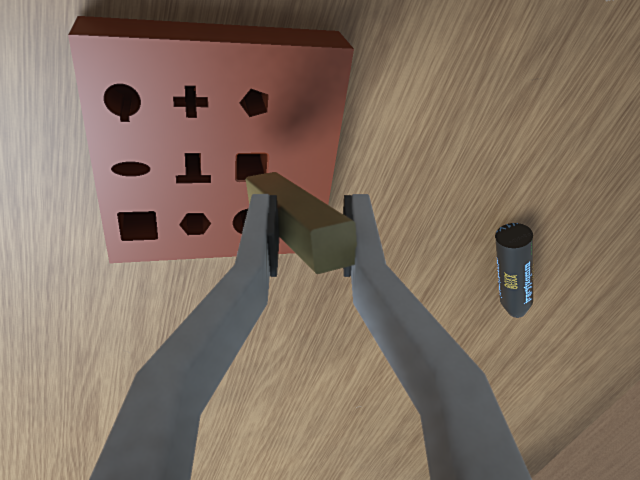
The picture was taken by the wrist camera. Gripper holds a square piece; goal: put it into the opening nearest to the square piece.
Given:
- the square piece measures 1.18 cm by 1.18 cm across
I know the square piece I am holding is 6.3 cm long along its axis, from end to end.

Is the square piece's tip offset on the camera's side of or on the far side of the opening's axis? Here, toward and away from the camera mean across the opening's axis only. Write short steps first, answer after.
Tip at (263, 190), opening at (252, 167)
Gap along the axis ≈ 22.7 mm
Pushed straight in, it lands at (255, 158)
Its miss has a component of 8.2 px towards the camera
Scale that way ≈ 2.21 px/mm
Offset = 8.2 / 2.21 = 3.7 mm
Answer: camera's side
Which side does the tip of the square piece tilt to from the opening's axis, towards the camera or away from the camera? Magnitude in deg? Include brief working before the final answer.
Tip at (263, 190)
50 mm back along its center line: (315, 232)
If it were straight, that would be at (289, 288)
The difference has a component of 39.5 px towards the camera
At about 2.67 px/mm, that's 39.5 / 2.67 = 14.8 mm
Its rear end leans asin(14.8 / 50) = 17° that way, so its tip points away from the camera
Answer: 17° away
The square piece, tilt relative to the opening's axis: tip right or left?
left
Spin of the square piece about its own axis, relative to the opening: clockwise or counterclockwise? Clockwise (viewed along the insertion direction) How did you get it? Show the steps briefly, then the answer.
Across its tip, its midline runs from (247, 193) to (279, 187)
Matched to the opening, that would run from (247, 191) to (279, 189)
So it's rolled about 7° counterclockwise
Answer: counterclockwise
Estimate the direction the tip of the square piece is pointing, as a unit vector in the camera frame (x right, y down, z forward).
[-0.36, -0.31, 0.88]
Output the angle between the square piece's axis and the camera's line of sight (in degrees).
21
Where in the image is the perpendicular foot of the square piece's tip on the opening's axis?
(259, 200)
